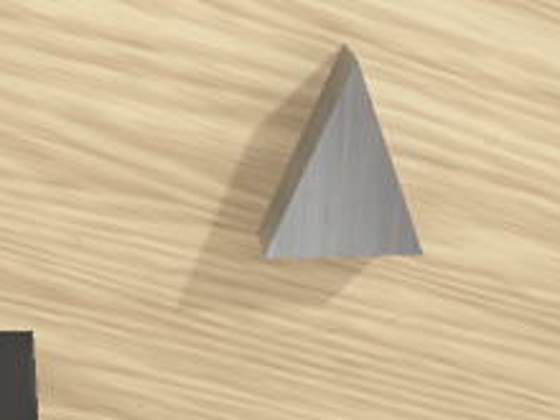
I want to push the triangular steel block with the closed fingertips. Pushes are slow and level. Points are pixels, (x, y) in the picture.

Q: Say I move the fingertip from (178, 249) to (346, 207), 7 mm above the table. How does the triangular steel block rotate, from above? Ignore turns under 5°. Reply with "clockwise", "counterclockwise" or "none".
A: counterclockwise
